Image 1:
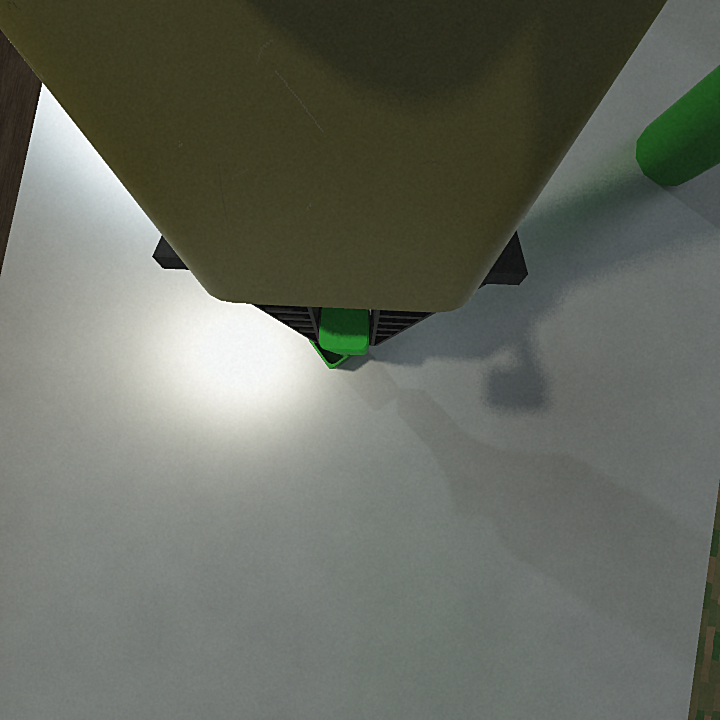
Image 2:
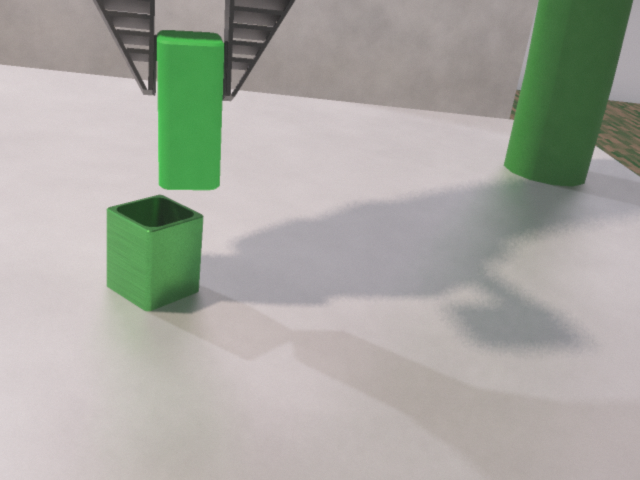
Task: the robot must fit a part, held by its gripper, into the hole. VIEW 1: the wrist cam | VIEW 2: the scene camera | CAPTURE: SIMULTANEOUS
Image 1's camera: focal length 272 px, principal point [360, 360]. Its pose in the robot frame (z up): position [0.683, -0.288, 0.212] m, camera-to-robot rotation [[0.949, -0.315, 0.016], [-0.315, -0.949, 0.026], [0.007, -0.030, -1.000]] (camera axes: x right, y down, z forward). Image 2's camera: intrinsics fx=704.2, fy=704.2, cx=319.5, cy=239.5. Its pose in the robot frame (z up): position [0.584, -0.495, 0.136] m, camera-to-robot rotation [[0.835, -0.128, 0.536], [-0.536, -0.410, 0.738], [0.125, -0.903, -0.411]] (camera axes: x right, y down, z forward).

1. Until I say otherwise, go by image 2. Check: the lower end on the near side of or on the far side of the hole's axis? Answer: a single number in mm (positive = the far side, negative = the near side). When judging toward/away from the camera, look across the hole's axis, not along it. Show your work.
Lower end at [188, 179], hole at [155, 211]
Gap along the axis ≈ 11.9 mm
Pushed straight in, it lands at [187, 209]
Its miss has a component of 3.5 px to the far side
Scale that way ≈ 1.05 px/mm
Offset = 3.5 / 1.05 = 3.3 mm
Answer: +3.3
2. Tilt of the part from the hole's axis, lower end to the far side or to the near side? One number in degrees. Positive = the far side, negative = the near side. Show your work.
Lower end at [188, 179]
50 mm back along its center line: [190, 41]
If it were straight, that would be at [196, 41]
The difference has a component of 0.5 px to the near side
At about 0.52 px/mm, that's 0.5 / 0.52 = 1.0 mm
Its rear end leans asin(1.0 / 50) = 1° that way, so its lower end points to the far side
Answer: +1
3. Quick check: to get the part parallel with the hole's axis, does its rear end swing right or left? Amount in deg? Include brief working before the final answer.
Lower end at [188, 179]
50 mm back along its center line: [190, 41]
If it were straight, that would be at [196, 41]
The difference has a component of 5.9 px left
At about 3.02 px/mm, that's 5.9 / 3.02 = 2.0 mm
Its rear end leans asin(2.0 / 50) = 2° that way, so its lower end points right
Answer: 2° right
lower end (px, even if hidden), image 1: [351, 337]
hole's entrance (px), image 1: [334, 343]
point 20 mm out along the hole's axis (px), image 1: [331, 339]
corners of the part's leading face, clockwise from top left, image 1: [336, 320], [368, 321], [367, 354], [334, 352]
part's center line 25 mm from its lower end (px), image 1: [348, 332]
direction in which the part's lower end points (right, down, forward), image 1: [0.03, 0.02, 1.00]
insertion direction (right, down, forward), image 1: [-0.01, 0.03, 1.00]
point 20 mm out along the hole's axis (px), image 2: [157, 159]
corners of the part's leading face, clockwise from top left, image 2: [160, 169], [214, 170], [218, 190], [160, 190]
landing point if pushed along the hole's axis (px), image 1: [352, 339]
